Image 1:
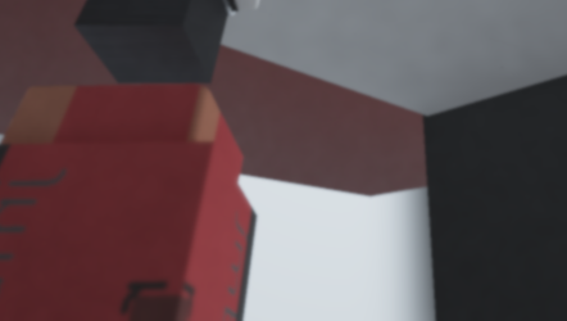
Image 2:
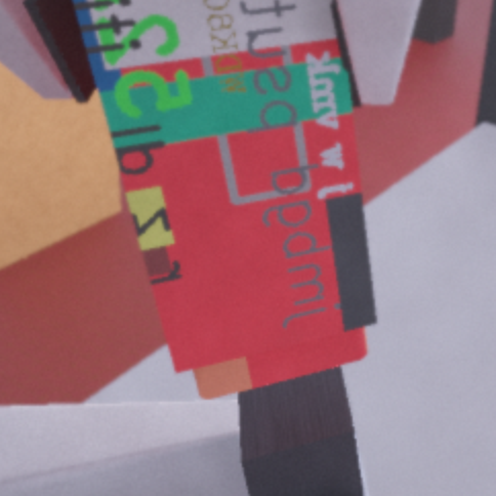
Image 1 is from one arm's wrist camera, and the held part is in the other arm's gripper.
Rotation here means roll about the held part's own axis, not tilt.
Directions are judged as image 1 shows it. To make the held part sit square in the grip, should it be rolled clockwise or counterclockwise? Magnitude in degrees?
21° clockwise
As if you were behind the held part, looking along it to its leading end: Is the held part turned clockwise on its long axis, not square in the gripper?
no
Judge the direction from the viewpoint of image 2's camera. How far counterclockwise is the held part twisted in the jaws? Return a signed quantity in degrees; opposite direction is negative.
21
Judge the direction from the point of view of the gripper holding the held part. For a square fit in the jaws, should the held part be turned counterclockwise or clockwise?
clockwise
